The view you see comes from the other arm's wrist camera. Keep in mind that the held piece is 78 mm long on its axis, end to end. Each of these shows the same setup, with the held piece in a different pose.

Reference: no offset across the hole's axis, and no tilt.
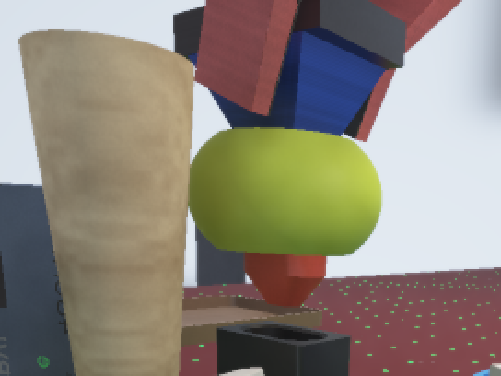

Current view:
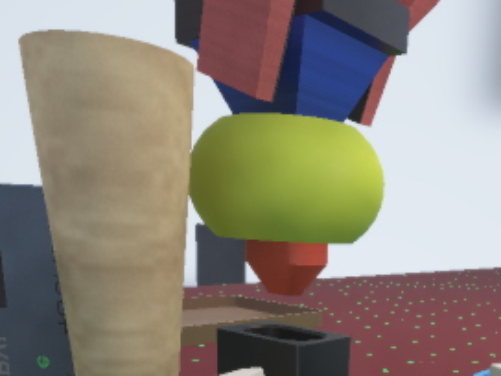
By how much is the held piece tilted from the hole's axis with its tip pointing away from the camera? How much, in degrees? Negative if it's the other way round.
0

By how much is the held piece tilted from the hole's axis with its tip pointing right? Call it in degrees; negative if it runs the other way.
0

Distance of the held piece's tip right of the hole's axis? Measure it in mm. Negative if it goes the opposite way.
0
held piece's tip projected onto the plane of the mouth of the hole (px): [283, 332]
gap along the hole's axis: 12 mm

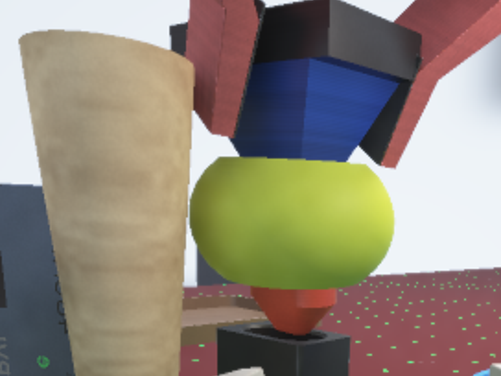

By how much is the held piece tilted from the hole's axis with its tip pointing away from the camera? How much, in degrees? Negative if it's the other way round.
5

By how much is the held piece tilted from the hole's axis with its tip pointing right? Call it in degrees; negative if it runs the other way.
1

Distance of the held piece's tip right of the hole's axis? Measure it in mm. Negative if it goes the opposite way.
3
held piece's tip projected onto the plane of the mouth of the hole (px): [292, 336]
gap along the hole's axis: 2 mm

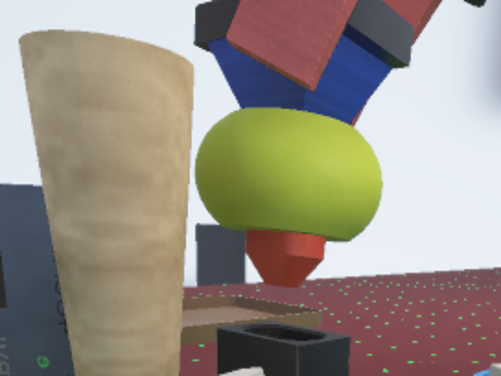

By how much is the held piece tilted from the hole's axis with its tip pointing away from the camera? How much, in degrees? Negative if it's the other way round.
-4

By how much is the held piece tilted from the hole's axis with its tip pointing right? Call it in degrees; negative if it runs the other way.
-4

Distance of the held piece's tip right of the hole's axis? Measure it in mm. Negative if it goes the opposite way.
-1
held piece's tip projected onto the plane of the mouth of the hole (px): [280, 328]
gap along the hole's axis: 14 mm

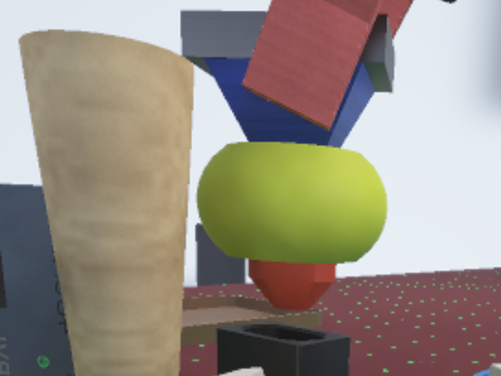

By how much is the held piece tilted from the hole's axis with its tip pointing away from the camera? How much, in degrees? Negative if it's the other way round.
1

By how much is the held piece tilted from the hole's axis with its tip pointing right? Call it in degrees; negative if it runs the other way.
0

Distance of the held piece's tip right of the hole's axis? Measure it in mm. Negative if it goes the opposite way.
2
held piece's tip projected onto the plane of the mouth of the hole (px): [291, 328]
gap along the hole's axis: 7 mm

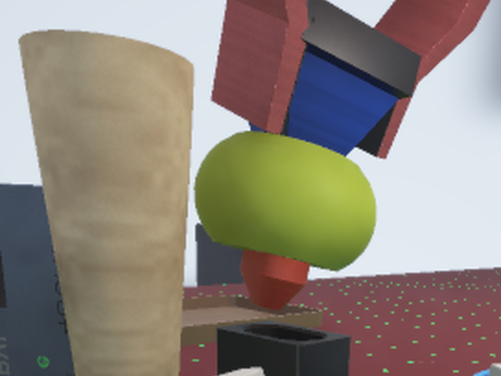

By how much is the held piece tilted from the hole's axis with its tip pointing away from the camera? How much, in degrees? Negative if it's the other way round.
-4

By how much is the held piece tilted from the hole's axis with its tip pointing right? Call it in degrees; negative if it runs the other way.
-11

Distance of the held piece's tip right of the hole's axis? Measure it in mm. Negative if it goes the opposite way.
-6
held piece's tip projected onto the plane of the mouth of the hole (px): [265, 328]
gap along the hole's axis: 7 mm

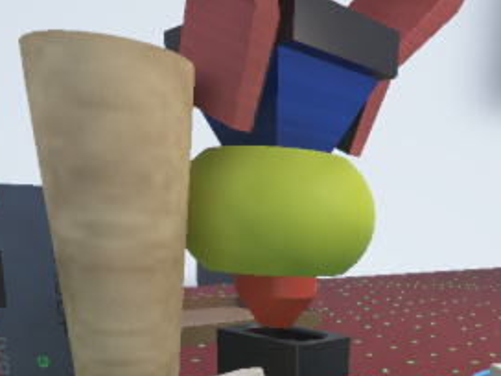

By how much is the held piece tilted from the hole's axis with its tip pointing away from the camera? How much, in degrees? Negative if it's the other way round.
0

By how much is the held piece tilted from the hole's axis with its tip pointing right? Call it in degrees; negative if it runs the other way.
0

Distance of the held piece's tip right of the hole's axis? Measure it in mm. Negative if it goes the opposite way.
-3
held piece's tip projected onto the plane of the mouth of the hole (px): [274, 335]
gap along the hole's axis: 3 mm

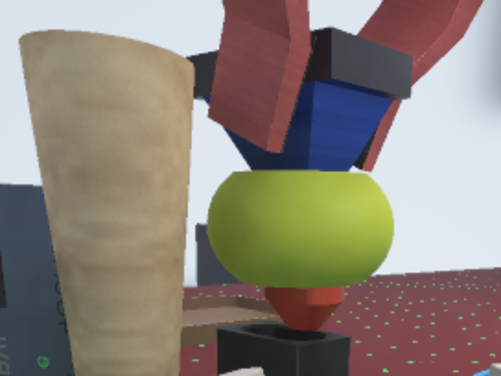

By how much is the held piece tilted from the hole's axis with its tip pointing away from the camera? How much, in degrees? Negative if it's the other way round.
3

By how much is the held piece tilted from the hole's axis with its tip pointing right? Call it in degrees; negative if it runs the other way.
3

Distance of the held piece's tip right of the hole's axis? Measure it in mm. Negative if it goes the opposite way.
6
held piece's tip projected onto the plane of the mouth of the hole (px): [303, 328]
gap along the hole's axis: 0 mm
